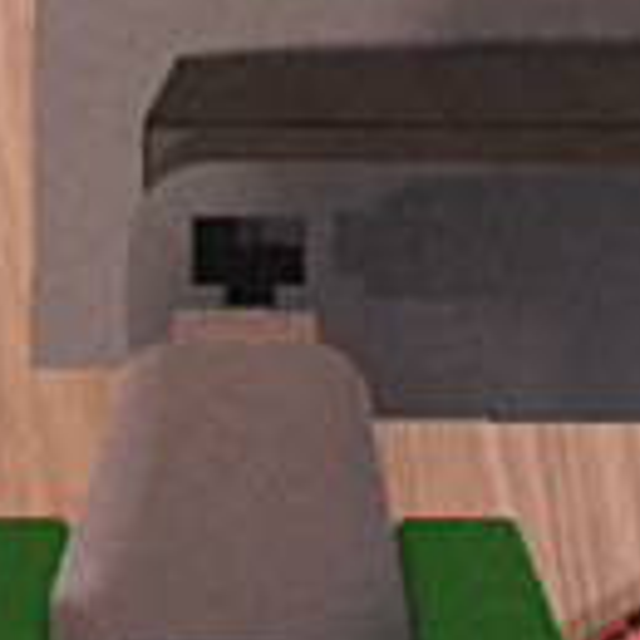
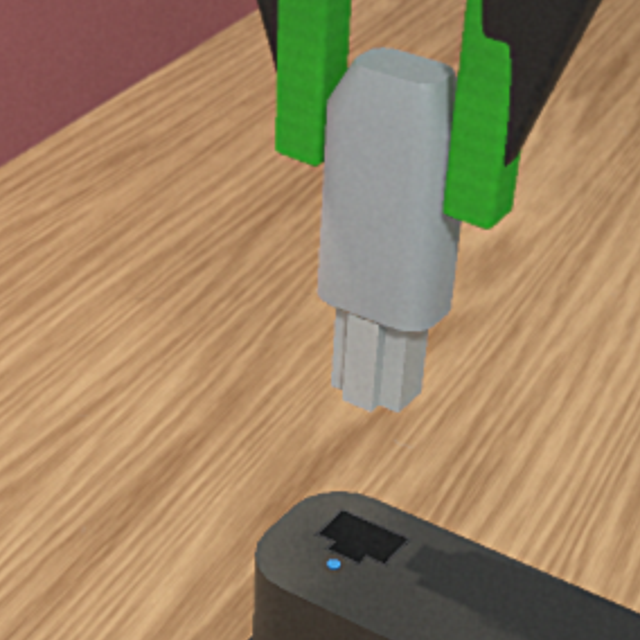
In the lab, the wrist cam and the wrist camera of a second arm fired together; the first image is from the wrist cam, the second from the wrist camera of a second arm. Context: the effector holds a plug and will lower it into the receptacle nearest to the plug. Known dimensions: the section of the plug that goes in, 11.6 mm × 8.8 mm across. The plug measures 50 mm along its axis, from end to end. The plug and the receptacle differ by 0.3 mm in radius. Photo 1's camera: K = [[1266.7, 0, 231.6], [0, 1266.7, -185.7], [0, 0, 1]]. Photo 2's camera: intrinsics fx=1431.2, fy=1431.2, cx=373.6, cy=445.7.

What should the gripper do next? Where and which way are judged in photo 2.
It's lined up and straight, so guide it straight in.
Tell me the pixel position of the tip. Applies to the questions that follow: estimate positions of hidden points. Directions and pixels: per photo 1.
[245, 349]
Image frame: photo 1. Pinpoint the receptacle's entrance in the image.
[249, 251]
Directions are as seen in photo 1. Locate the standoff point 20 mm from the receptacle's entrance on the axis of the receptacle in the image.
[245, 313]
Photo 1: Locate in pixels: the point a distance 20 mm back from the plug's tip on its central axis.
[239, 454]
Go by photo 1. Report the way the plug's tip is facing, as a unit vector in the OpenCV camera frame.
[0.03, 0.06, 1.00]
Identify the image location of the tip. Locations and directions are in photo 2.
[376, 390]
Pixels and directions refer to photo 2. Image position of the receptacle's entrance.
[362, 536]
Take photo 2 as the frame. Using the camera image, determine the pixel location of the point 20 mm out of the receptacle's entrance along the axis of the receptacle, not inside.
[371, 434]
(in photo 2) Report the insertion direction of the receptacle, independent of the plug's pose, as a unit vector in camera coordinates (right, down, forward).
[-0.07, 0.80, 0.59]
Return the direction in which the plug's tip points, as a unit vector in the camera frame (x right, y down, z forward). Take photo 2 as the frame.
[-0.07, 0.80, 0.59]
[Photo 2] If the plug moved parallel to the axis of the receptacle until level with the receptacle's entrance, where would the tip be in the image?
[363, 537]
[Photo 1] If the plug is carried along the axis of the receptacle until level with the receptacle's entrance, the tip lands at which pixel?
[250, 253]
